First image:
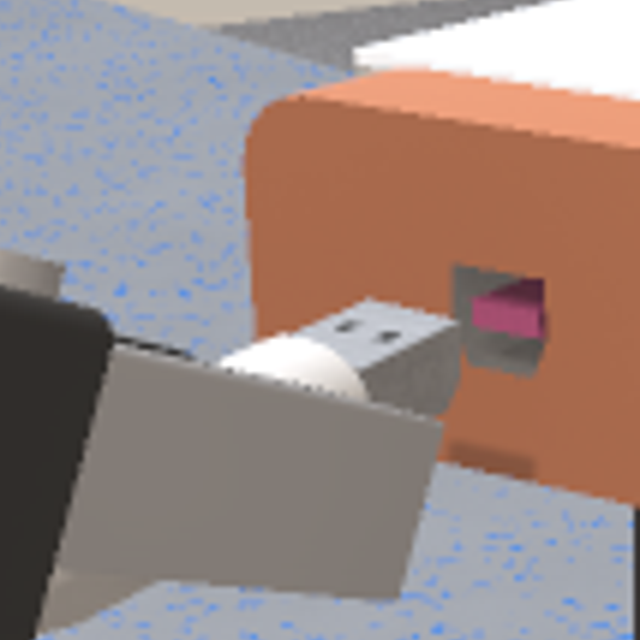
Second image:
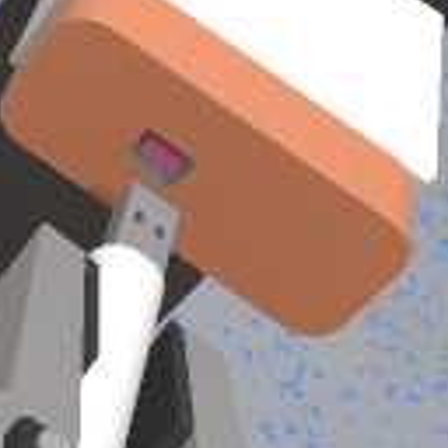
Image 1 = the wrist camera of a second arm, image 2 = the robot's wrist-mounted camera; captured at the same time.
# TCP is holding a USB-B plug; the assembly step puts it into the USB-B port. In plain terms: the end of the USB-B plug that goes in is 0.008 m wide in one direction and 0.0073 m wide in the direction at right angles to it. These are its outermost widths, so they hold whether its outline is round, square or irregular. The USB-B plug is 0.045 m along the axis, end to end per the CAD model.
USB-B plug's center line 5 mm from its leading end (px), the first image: (375, 376)
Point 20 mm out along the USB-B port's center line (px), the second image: (127, 260)
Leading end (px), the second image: (143, 207)
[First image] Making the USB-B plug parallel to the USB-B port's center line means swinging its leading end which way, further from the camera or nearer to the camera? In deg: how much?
Nearer, 1 degree
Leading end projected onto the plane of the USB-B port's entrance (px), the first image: (498, 322)
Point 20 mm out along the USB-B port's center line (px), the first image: (325, 392)
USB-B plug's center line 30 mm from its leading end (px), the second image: (91, 389)
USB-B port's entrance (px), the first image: (499, 321)
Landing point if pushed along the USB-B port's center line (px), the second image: (157, 161)
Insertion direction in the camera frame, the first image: [0.45, -0.31, 0.84]
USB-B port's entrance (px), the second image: (158, 161)
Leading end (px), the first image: (417, 355)
